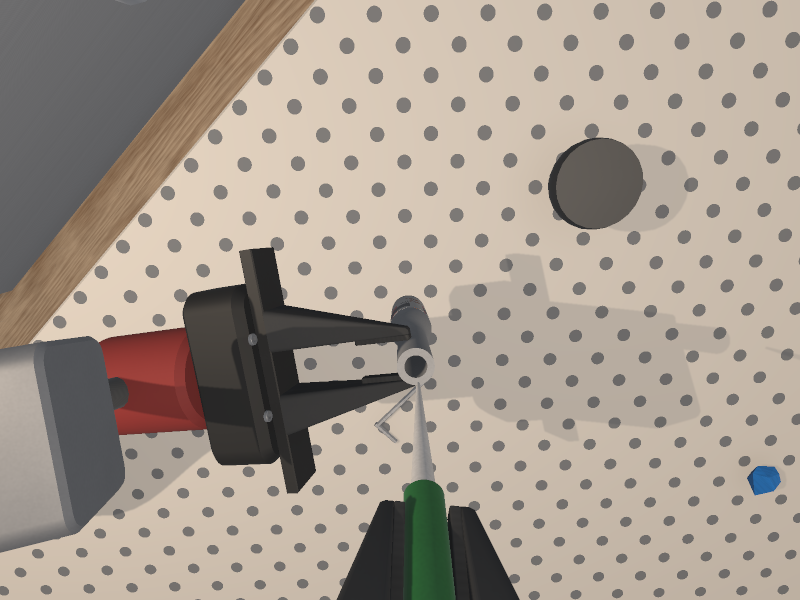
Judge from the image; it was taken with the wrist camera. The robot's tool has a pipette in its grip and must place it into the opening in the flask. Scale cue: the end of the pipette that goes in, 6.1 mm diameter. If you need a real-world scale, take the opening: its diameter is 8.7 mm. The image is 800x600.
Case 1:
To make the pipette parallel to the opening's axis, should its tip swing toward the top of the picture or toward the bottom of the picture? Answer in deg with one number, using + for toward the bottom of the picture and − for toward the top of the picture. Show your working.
Tip at (418, 383)
50 mm back along its center line: (423, 481)
If it were straight, that would be at (426, 443)
The difference has a component of 40.1 px toward the bottom of the picture
At about 4.05 px/mm, that's 40.1 / 4.05 = 9.9 mm
Its rear end leans asin(9.9 / 50) = 11° that way, so its tip points toward the top of the picture
Answer: 11
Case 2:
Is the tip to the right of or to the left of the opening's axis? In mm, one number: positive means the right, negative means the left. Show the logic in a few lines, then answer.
Tip at (418, 383), opening at (415, 366)
Gap along the axis ≈ 21.4 mm
Pushed straight in, it lands at (416, 367)
Its miss has a component of 0.2 px to the right
Scale that way ≈ 2.64 px/mm
Offset = 0.2 / 2.64 = 0.1 mm
Answer: 0.1
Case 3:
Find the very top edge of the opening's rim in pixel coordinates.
(415, 355)
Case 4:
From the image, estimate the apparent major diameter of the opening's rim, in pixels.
23
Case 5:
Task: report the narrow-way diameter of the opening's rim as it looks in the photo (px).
22
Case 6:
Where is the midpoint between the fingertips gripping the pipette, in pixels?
(426, 509)
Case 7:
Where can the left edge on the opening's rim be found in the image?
(404, 366)
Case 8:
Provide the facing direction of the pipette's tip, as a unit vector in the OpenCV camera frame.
[0.02, -0.31, 0.95]
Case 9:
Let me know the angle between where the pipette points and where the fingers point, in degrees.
9
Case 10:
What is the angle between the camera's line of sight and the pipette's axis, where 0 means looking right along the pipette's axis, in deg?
27
